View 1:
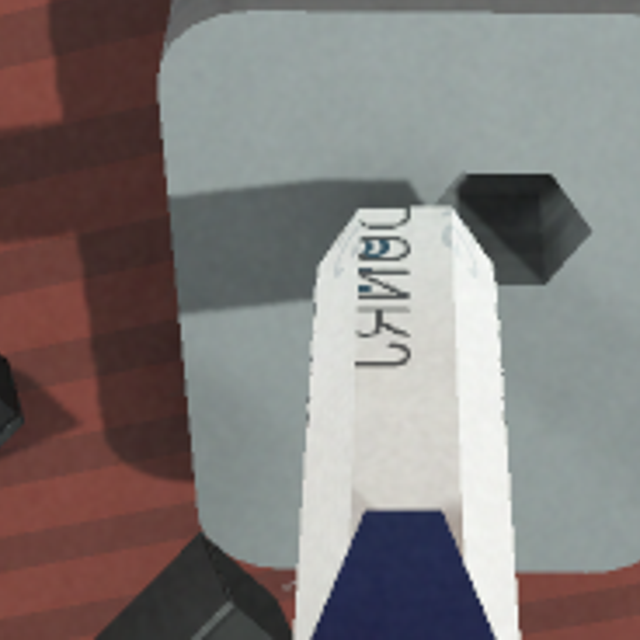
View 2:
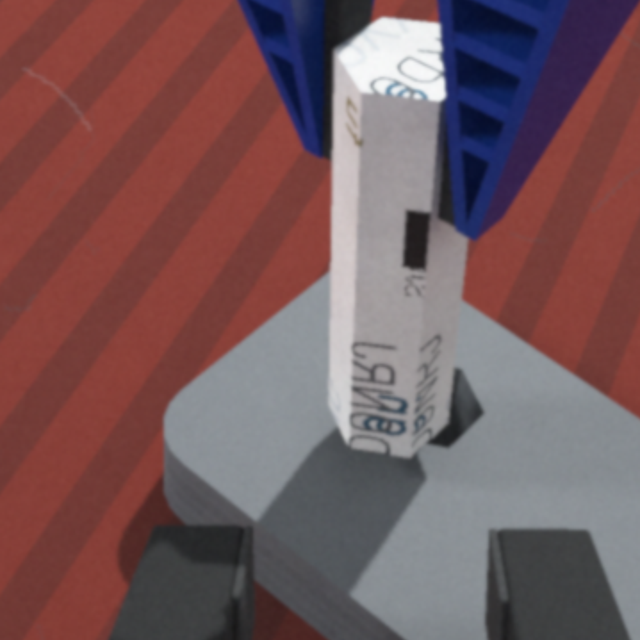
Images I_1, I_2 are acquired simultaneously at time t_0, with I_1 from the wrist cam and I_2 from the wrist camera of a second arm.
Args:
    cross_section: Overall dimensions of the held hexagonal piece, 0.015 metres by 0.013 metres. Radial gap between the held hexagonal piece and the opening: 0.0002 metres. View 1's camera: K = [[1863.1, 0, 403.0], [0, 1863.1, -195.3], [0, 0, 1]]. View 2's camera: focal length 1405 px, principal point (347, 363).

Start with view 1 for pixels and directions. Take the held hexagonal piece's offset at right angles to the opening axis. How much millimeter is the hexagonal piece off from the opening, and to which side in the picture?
8 mm to the left
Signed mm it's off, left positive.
8 mm
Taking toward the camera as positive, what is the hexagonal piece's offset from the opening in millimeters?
1 mm
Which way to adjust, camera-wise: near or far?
Far.
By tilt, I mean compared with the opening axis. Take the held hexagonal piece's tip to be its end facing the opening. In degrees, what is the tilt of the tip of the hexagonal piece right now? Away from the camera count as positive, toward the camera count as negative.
+6.4°
